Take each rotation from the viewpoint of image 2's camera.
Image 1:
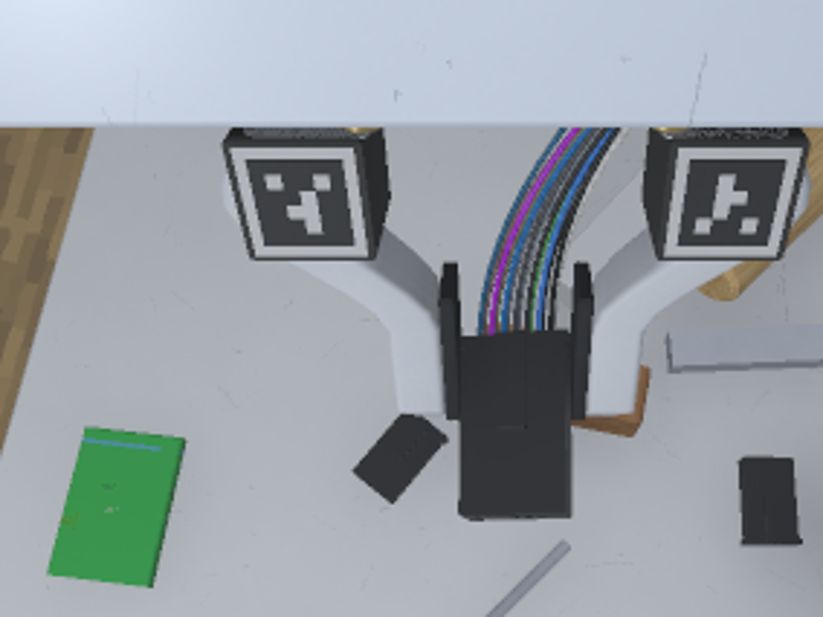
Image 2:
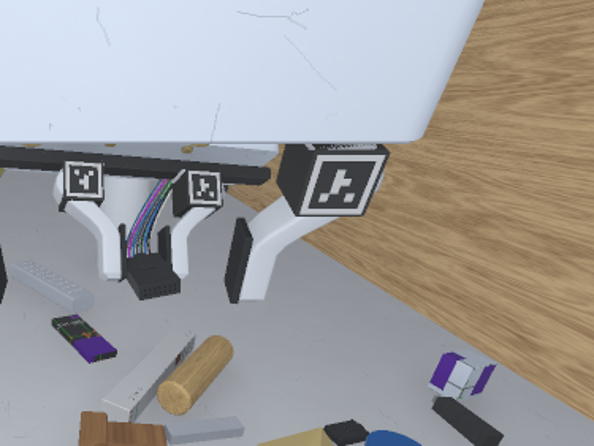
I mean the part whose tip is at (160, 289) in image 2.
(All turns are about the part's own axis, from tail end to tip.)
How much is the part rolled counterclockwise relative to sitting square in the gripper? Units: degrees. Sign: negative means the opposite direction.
12
